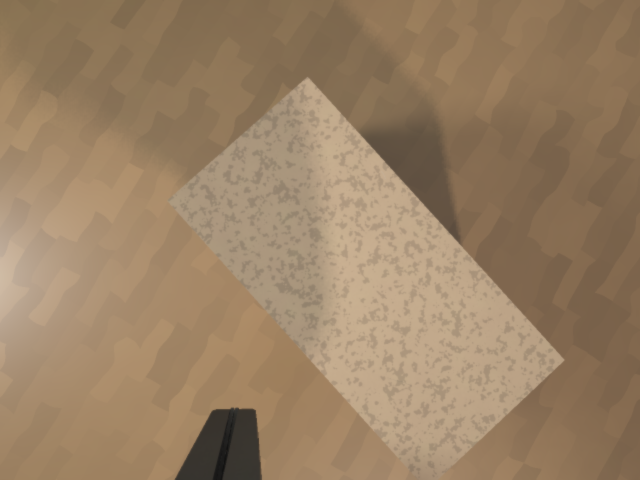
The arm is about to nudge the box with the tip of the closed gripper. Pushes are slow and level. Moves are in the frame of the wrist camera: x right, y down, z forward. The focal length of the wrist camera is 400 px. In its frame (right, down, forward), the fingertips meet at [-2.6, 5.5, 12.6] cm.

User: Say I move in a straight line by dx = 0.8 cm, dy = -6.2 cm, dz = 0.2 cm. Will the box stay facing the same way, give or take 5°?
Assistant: No

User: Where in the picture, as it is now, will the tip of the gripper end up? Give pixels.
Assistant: [261, 217]

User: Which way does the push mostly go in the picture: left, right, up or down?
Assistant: up

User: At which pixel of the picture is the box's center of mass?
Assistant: [354, 274]
